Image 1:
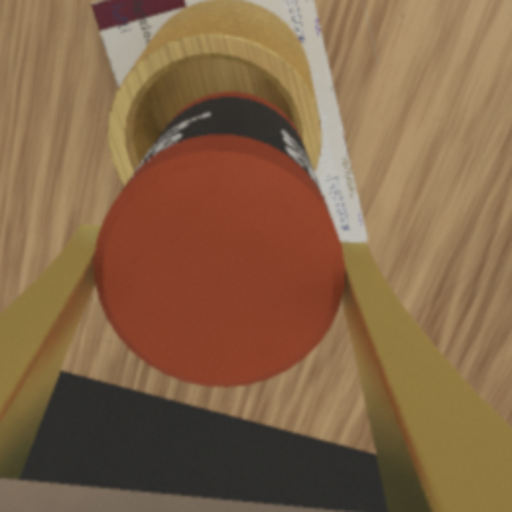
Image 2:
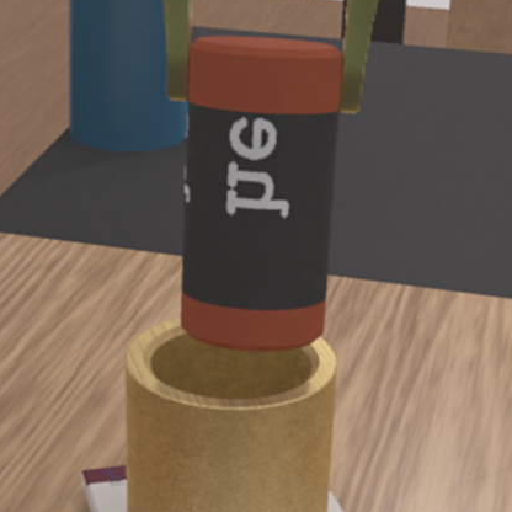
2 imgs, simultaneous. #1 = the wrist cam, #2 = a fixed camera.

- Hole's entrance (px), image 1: (212, 141)
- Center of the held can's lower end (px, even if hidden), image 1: (230, 165)
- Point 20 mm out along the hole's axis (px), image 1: (207, 169)
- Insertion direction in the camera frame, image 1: [0.12, -0.39, 0.91]
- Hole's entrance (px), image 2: (231, 357)
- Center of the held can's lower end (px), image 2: (251, 333)
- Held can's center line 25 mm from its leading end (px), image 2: (256, 247)
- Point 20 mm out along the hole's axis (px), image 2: (233, 294)
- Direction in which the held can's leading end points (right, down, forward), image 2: [-0.06, 0.95, 0.31]
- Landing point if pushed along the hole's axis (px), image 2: (250, 362)
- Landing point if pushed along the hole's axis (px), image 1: (232, 152)
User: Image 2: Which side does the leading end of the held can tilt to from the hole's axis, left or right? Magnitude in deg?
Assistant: 1 degree left
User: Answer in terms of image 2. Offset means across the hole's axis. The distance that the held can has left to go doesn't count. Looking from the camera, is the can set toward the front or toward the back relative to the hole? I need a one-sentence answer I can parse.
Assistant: It is set toward the front.
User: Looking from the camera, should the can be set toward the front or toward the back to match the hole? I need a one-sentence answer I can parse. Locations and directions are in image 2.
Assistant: It should be set toward the back.
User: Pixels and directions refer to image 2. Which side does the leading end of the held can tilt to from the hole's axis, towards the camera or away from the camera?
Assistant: Towards
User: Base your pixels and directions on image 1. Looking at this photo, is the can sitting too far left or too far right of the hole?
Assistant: It's sitting too far right.
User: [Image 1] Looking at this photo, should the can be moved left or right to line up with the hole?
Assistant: It should be moved left.
